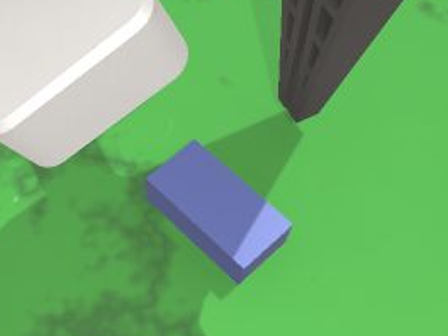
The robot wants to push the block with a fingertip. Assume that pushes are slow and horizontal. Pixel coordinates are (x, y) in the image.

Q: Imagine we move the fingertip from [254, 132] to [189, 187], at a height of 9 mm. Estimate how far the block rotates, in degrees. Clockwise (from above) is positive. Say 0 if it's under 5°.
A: -36
